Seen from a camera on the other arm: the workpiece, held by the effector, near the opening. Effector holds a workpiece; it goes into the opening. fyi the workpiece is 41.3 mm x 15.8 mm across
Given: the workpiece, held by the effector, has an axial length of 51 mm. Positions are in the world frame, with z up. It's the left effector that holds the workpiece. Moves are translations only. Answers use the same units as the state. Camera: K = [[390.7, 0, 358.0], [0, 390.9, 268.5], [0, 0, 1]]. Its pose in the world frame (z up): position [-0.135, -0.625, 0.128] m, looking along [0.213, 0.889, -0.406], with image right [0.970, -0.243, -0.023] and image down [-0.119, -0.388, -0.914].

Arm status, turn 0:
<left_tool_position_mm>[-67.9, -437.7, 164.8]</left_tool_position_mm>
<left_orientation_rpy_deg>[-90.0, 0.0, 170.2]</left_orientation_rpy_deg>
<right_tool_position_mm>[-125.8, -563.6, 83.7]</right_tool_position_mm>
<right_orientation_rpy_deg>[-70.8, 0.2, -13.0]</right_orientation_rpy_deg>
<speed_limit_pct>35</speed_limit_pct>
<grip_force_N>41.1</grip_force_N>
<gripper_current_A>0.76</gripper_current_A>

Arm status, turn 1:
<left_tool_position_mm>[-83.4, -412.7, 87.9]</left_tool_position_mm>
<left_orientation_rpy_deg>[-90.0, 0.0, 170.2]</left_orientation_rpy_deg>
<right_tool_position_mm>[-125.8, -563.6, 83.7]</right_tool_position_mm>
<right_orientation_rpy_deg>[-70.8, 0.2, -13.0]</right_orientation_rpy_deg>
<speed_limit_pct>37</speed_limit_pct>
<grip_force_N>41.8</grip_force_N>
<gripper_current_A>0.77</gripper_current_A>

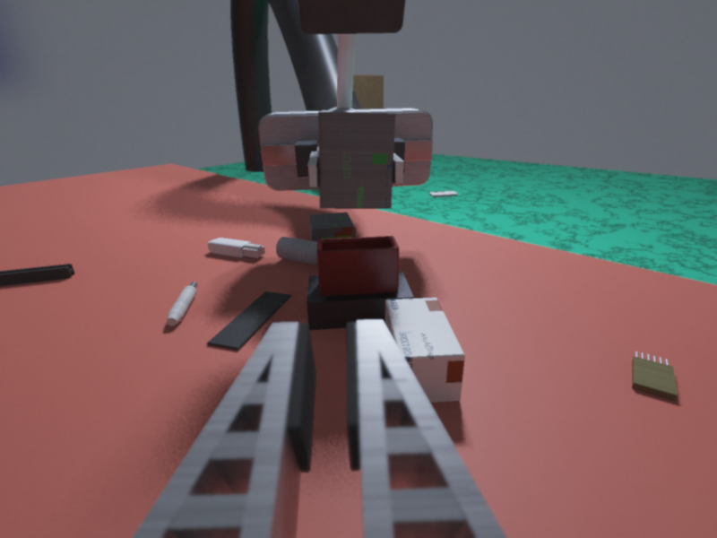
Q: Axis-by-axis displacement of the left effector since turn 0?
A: [-15.5, 25.0, -76.9]

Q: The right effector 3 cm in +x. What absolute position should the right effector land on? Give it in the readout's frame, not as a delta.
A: [-95.8, -563.6, 83.7]
